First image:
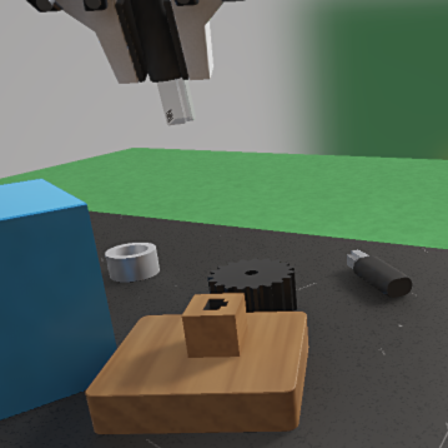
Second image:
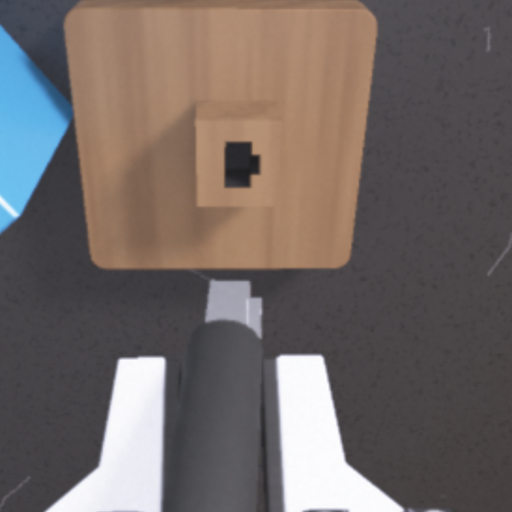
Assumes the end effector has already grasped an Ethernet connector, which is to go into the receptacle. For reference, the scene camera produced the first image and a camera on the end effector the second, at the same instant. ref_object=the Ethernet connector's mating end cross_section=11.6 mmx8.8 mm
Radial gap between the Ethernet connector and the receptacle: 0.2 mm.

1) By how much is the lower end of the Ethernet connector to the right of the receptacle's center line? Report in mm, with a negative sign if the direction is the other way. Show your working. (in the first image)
Tip at [180, 121], receptacle at [214, 304]
Gap along the axis ≈ 72.9 mm
Pushed straight in, it lands at [205, 305]
Its miss has a component of 8.8 px to the left
Scale that way ≈ 2.47 px/mm
Offset = 8.8 / 2.47 = 3.6 mm
Answer: -3.6
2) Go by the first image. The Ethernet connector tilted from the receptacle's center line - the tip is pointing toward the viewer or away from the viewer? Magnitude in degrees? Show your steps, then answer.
If it were straight, the Ethernet connector would be seen about 84° from end-on
It's seen about 80° from end-on
Its tail end leans 84 - 80 = 4° toward the viewer, so its tip points away from the viewer
Answer: 4 deg away
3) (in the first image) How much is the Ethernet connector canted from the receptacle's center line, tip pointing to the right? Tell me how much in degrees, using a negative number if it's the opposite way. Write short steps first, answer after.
Tip at [180, 121]
30 mm back along its center line: [158, 31]
If it were straight, that would be at [167, 30]
The difference has a component of 8.8 px to the left
At about 3.0 px/mm, that's 8.8 / 3.0 = 2.9 mm
Its tail end leans asin(2.9 / 30) = 6° that way, so its tip points to the right
Answer: 6
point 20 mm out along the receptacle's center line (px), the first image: [208, 258]
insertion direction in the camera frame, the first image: [0.05, 0.92, 0.40]
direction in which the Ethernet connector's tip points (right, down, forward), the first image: [0.13, 0.87, 0.48]
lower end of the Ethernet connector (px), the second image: [230, 308]
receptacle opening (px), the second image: [238, 164]
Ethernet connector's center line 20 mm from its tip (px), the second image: [223, 381]
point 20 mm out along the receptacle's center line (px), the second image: [240, 193]
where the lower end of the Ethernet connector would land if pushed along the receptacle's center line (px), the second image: [224, 168]
